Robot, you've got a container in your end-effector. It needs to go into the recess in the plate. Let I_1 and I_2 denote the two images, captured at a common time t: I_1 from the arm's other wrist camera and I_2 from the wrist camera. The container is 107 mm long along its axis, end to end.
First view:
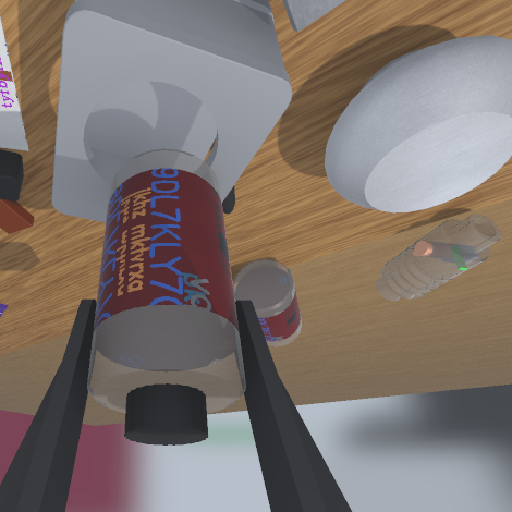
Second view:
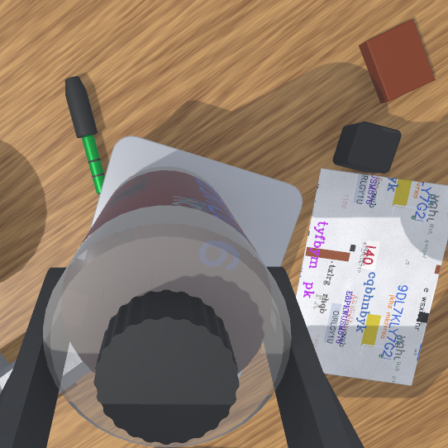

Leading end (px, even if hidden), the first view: (164, 196)
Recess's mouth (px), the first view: (150, 148)
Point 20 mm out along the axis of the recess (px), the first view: (150, 185)
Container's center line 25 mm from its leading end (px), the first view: (164, 236)
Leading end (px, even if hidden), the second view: (165, 228)
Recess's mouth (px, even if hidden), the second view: (180, 282)
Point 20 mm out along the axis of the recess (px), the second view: (181, 296)
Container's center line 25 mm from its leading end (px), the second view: (165, 246)
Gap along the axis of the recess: 0.34 cm
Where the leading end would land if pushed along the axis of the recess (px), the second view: (165, 227)
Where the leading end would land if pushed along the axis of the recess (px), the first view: (164, 190)
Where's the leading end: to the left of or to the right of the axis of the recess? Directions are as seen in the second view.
Left
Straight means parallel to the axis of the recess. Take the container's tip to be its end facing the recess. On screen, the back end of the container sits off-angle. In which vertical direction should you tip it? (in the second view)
Up
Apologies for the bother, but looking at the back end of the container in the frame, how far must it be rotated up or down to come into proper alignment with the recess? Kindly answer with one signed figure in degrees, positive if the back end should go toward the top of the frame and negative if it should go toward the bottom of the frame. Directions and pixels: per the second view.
+6°
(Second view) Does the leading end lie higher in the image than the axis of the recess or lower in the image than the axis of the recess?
Higher
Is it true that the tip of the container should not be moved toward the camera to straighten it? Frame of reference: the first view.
No
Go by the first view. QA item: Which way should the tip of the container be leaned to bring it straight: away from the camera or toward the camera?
The tip should be leaned 6° toward the camera.
